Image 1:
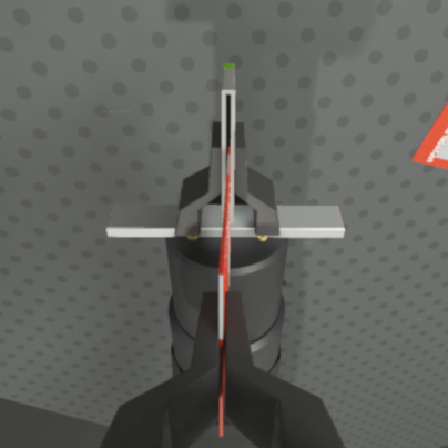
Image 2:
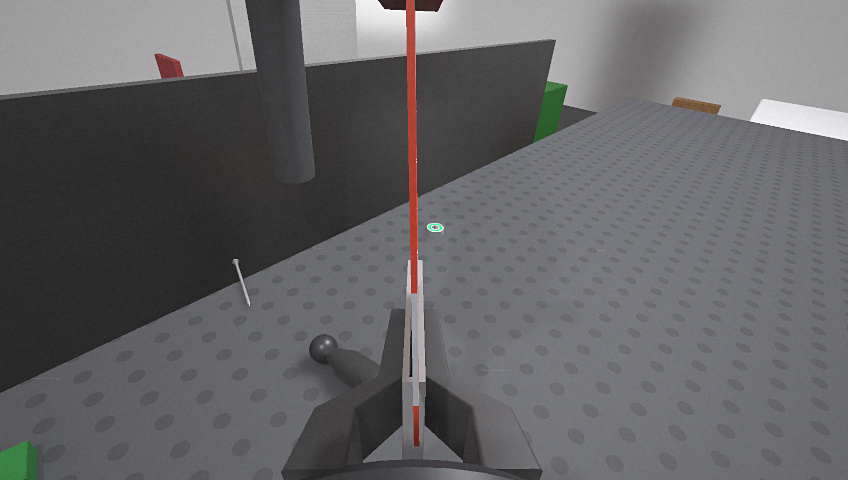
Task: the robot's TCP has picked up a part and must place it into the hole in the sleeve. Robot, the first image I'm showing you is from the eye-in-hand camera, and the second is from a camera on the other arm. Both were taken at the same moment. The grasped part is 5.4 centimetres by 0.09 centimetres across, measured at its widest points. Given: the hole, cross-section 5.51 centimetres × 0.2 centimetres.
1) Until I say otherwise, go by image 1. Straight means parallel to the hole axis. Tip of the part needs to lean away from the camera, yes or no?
No

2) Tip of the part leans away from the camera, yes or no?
Yes

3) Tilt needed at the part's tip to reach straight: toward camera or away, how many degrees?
Toward, 3°

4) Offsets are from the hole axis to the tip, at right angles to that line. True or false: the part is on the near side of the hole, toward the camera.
False

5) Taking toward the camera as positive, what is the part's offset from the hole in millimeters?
-20.1 mm

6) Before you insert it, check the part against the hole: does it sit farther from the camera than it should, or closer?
Farther
